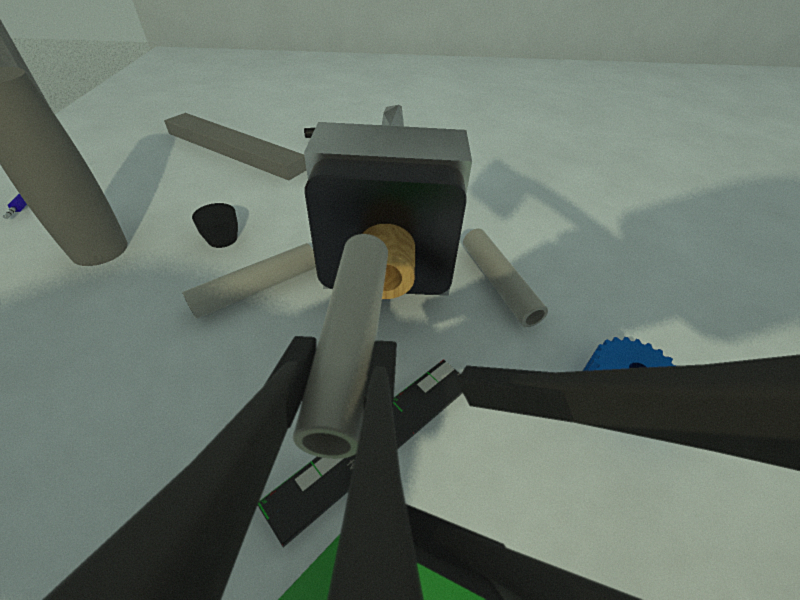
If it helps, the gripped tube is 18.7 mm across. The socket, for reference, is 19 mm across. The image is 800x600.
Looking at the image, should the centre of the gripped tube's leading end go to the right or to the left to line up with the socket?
right
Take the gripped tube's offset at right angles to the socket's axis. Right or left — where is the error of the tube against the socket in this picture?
Left
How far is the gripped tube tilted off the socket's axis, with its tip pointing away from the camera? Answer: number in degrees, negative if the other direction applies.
1
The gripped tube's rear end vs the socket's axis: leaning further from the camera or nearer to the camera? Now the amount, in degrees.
nearer, 1 degree
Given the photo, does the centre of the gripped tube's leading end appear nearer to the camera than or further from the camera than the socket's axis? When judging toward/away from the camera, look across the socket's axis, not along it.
nearer
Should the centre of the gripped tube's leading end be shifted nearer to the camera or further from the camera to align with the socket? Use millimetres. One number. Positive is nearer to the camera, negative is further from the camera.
-31
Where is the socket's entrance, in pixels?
[383, 277]
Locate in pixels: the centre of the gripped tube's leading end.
[366, 252]
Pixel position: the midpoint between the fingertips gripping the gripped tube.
[345, 353]
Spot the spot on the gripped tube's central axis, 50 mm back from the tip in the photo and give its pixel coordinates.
[347, 344]
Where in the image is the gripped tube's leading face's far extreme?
[364, 268]
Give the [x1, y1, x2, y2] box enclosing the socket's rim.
[365, 263, 401, 291]
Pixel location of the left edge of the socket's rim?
[365, 275]
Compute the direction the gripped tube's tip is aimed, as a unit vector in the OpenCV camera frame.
[0.07, -0.70, 0.71]
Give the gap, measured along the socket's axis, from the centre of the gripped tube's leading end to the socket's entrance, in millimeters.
19 mm
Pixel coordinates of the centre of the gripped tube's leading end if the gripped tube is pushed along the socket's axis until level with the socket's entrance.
[370, 226]
